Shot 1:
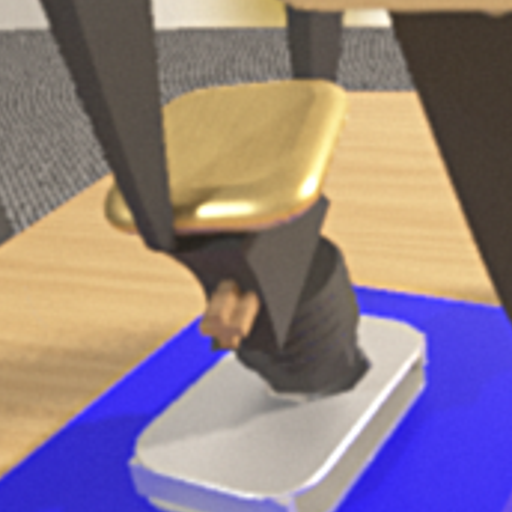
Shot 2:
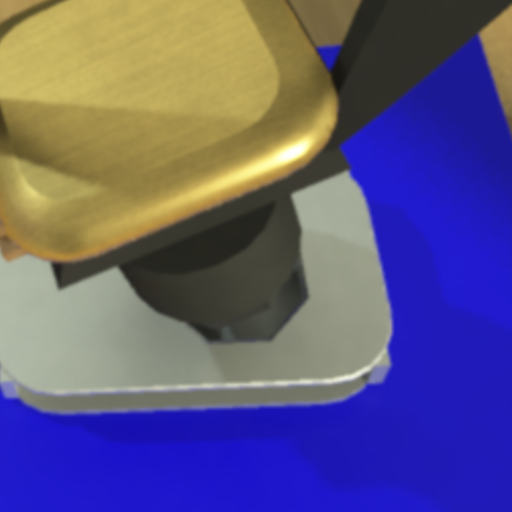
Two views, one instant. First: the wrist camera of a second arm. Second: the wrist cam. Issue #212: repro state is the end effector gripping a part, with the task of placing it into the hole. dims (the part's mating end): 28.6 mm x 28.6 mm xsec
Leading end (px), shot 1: (308, 357)
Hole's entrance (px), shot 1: (315, 368)
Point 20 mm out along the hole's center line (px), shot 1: (305, 308)
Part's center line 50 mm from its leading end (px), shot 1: (255, 218)
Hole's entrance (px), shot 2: (230, 274)
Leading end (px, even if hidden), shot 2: (220, 264)
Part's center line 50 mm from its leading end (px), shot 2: (162, 147)
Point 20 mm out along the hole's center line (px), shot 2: (235, 232)
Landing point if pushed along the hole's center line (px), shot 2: (219, 274)
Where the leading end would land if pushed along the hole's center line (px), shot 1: (310, 372)
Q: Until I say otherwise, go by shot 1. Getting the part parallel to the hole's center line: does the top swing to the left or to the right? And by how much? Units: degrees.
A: Right, 8.2 degrees
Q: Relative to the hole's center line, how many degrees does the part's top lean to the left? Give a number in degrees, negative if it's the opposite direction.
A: +8.2
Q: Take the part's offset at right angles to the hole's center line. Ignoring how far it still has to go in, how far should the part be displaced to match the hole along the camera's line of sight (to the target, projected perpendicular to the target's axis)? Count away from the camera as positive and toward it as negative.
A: +1.8 mm
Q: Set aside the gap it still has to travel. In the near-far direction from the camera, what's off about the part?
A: It's too near the camera.
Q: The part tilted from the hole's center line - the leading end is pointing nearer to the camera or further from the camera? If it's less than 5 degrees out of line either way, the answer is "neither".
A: Further
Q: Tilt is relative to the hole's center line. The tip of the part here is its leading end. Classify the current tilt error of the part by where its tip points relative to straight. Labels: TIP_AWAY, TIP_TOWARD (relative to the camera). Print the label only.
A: TIP_AWAY
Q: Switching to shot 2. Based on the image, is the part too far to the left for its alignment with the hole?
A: Yes
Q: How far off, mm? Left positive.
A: 2.3 mm
